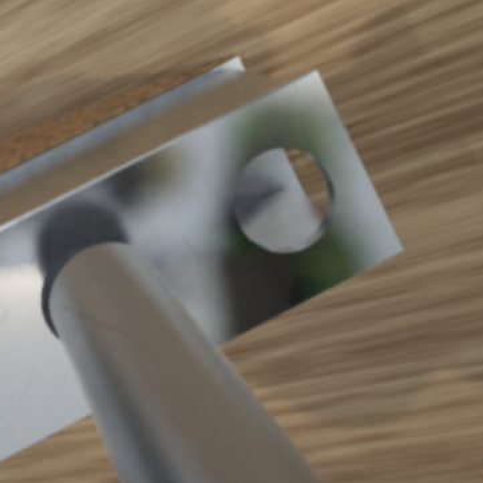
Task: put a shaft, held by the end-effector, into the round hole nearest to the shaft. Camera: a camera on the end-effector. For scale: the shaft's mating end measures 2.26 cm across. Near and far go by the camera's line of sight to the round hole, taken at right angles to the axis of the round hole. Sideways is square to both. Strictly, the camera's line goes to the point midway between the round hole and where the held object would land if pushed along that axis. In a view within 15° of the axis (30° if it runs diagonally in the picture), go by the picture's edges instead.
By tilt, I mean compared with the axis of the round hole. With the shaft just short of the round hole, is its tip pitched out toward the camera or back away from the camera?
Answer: Out toward the camera

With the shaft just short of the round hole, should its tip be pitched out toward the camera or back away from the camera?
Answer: Back away from the camera

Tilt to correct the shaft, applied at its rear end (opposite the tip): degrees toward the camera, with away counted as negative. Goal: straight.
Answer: 11°

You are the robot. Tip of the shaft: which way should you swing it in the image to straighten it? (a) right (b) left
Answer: a

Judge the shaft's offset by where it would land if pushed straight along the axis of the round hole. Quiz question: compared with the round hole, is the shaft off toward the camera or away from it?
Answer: Toward it

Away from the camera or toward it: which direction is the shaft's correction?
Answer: Away from the camera.
